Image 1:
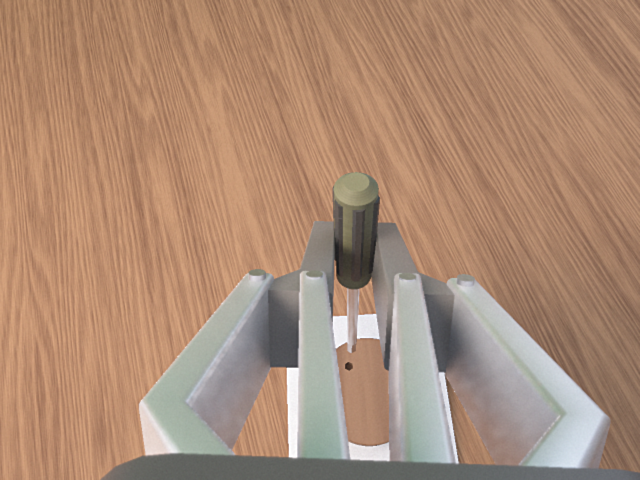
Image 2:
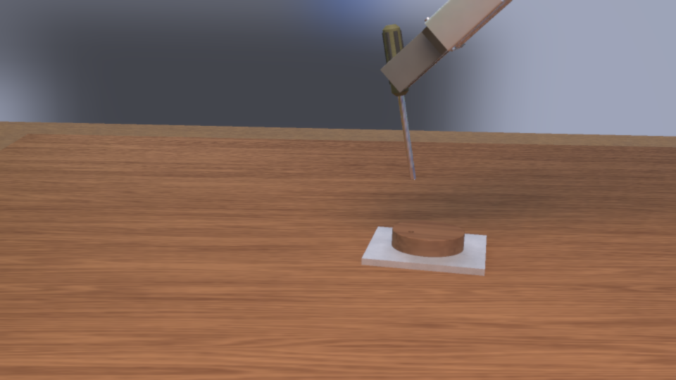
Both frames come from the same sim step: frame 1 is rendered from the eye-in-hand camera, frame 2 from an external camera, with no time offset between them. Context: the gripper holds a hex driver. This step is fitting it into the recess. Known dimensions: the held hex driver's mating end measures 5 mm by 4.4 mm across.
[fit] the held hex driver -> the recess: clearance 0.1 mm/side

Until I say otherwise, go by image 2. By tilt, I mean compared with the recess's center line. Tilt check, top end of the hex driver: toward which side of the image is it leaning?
Left
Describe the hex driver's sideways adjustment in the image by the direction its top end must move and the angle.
Right, 11°
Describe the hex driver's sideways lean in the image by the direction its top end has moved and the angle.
Left, 11°
